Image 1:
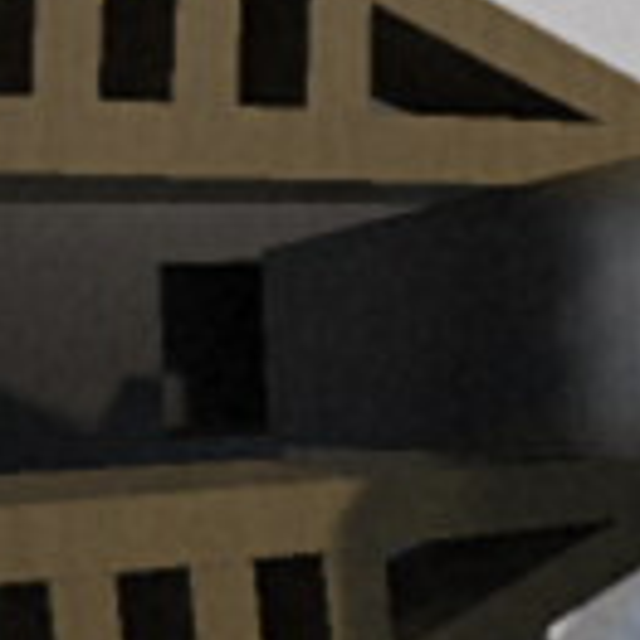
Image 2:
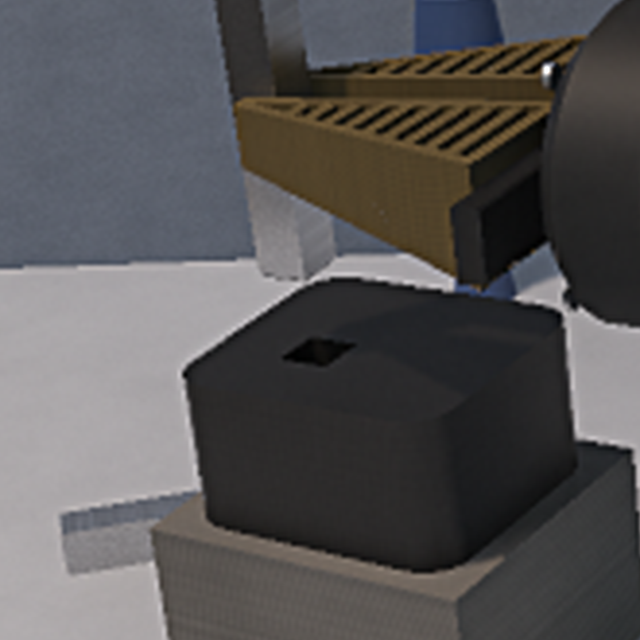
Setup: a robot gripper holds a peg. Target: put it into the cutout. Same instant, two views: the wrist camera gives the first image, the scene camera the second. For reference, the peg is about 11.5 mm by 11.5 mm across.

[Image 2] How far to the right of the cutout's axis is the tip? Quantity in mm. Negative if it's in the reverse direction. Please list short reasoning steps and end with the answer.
Tip at [298, 269], cutout at [318, 351]
Gap along the axis ≈ 18.5 mm
Pushed straight in, it lands at [310, 350]
Its miss has a component of 7.8 px left
Scale that way ≈ 4.82 px/mm
Offset = 7.8 / 4.82 = 1.6 mm
Answer: -1.6
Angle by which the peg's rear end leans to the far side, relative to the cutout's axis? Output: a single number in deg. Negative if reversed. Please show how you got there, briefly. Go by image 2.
If it were straight, the peg would be seen about 68° from end-on
It's seen about 67° from end-on
Its rear end leans 68 - 67 = 1° to the near side, so its tip points to the far side
Answer: -1
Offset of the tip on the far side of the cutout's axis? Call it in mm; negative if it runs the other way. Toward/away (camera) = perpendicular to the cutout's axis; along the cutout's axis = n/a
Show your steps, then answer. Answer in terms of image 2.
Image 2: tip at [298, 269], cutout at [318, 351]
Image 1: tip at [346, 345], cutout at [238, 348]
Let g be the gap along the axis, d the offset away from image 2's camera, and s the offset to the right in image 2
s ≈ -1.6 mm
In image 2 it looks 17.3 mm out along the axis: 0.91 g + 0.41 d = 17.3
In image 1 it looks -0.2 mm across the axis (down is positive): 0.77 d + 0.64 s = -0.2
Solving: g = 18.5 mm, d = 1.1 mm
Answer: +1.1
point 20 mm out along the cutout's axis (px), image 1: [326, 348]
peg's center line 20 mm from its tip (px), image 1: [466, 333]
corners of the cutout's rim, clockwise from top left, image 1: [158, 261], [312, 259], [319, 432], [165, 441]
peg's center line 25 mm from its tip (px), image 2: [281, 157]
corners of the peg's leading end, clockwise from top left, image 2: [265, 276], [293, 256], [332, 262], [304, 282]
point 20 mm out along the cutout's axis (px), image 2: [306, 263]
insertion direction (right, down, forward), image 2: [0.18, 0.90, 0.41]
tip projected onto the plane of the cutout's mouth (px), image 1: [263, 345]
